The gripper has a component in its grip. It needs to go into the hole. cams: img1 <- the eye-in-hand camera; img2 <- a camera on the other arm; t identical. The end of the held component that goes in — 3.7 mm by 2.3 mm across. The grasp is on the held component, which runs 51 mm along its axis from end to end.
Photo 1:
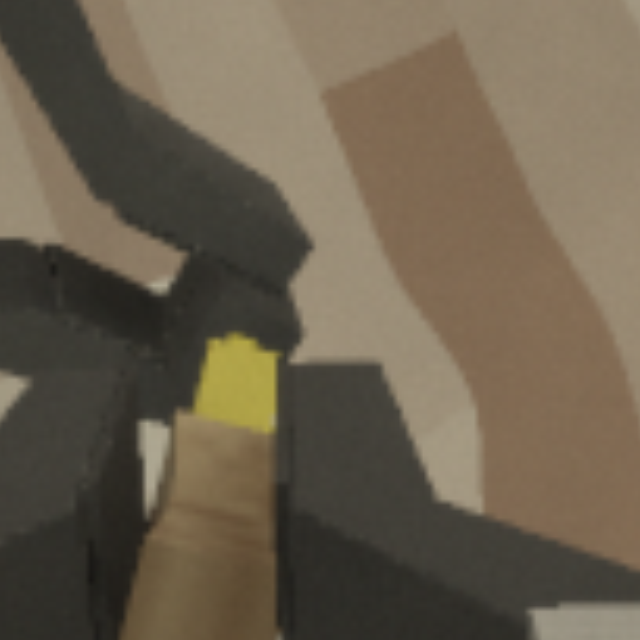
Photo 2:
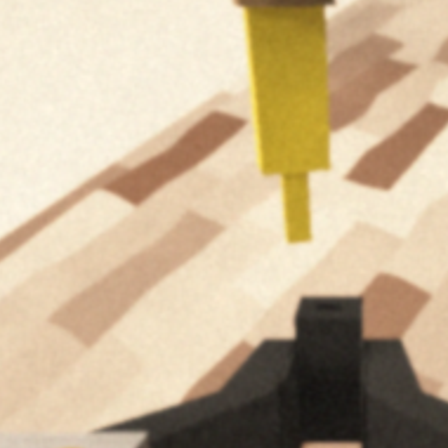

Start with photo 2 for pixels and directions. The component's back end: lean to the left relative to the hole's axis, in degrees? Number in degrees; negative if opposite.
0

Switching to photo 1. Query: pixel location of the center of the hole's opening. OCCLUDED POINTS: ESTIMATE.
x=237, y=357

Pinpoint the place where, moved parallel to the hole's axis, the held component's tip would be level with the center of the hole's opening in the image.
x=227, y=307

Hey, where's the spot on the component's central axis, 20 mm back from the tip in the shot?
x=225, y=439

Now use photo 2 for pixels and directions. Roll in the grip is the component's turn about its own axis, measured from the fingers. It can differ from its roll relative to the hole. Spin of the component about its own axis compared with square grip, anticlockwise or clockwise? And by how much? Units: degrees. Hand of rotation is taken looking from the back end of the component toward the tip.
Unclear from this view: probably between 49 degrees clockwise and 9 degrees clockwise. I'd look again from closer, or from another side.

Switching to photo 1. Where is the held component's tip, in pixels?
x=237, y=355

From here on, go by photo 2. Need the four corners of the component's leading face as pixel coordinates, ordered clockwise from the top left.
x=285, y=238, x=309, y=235, x=312, y=241, x=287, y=244

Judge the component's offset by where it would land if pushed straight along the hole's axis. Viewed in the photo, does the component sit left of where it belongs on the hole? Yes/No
Yes

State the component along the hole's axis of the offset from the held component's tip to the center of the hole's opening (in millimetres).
12.3 mm

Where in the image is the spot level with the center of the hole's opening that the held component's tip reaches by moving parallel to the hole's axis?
x=302, y=315

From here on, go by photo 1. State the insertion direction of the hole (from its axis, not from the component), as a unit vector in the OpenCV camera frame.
[-0.12, -0.33, 0.94]

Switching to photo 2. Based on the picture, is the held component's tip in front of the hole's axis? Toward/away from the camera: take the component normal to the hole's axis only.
Yes

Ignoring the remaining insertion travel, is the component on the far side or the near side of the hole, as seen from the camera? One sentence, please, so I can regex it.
It is on the near side.

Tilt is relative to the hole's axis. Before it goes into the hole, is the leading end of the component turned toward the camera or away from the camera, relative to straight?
away

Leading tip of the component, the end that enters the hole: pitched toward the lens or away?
Away

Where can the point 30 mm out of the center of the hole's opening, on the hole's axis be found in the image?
x=323, y=114

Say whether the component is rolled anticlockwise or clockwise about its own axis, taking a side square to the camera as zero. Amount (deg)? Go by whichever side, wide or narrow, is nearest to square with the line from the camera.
Hard to tell from this view: somewhere between 14 degrees clockwise and 31 degrees anticlockwise. A closer look or another angle would help.

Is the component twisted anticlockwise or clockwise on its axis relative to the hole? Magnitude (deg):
Hard to tell from this view: probably between 11 degrees clockwise and 29 degrees anticlockwise. I'd look again from closer, or from another side.

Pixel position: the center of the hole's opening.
x=329, y=306

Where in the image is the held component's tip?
x=298, y=240

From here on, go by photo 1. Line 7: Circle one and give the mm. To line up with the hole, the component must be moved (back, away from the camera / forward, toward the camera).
Back, away from the camera, 5.4 mm

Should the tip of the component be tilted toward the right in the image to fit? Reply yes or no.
no

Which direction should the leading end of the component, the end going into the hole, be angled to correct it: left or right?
left
